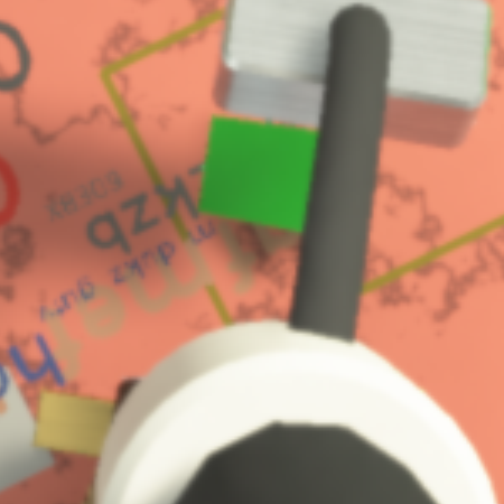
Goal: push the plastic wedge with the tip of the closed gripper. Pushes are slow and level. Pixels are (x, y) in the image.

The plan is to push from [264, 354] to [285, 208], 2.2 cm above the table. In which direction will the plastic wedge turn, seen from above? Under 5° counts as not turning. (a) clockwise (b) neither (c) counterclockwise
b
